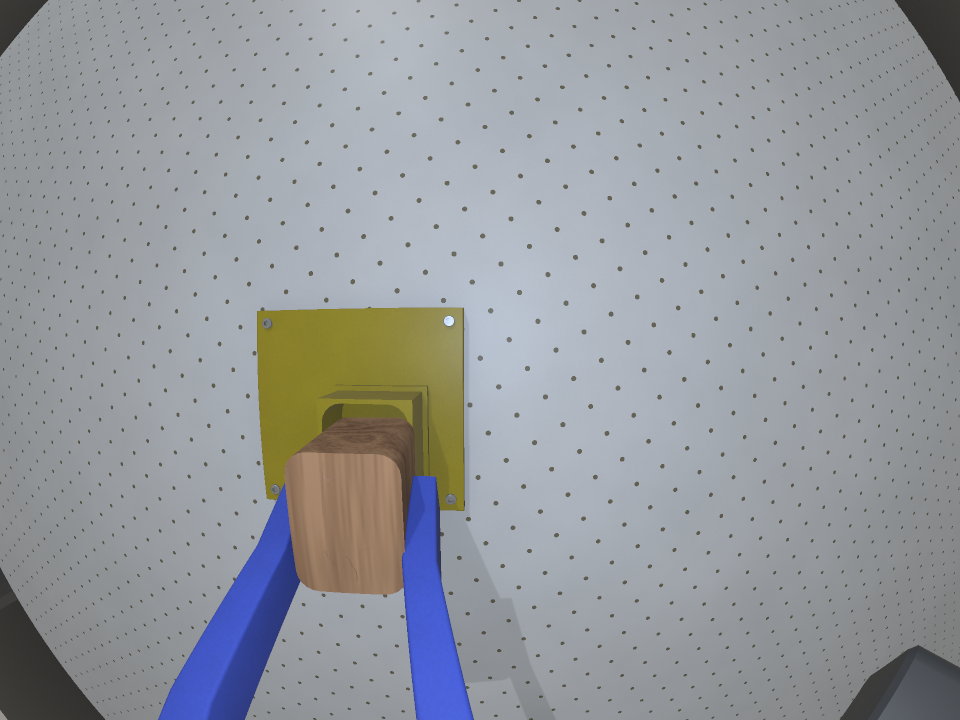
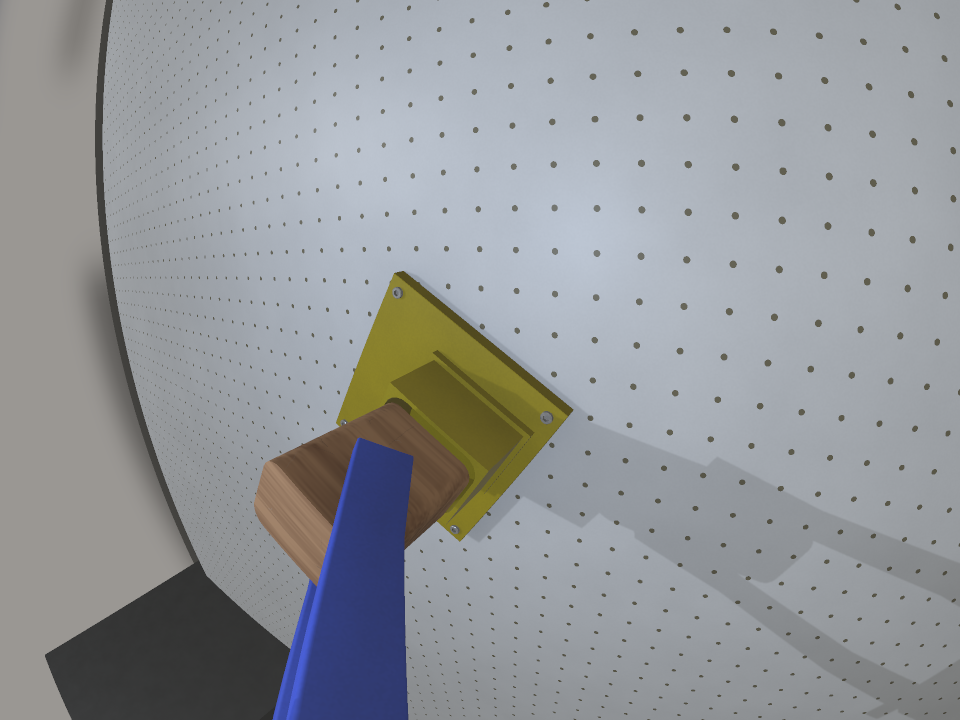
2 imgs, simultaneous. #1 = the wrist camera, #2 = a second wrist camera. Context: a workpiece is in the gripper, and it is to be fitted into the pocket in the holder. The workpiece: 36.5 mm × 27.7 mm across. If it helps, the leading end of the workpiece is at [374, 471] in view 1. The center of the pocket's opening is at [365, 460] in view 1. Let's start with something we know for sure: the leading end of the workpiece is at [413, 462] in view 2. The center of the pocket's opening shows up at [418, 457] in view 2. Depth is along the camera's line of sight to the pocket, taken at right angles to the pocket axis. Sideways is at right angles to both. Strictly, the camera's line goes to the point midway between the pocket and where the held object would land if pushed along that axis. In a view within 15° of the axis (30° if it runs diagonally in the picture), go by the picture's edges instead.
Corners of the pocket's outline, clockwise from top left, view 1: [320, 403], [407, 404], [411, 515], [327, 510]
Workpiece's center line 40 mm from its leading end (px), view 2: [325, 521]
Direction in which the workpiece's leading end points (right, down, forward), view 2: [0.46, -0.21, 0.86]
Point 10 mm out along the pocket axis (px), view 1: [357, 468]

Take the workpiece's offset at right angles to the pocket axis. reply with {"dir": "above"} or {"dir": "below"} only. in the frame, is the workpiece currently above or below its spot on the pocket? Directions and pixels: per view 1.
{"dir": "below"}
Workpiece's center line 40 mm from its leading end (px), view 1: [351, 514]
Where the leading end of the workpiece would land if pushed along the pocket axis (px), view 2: [426, 452]
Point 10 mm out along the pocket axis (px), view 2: [400, 471]
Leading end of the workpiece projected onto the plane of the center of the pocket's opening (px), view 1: [379, 464]
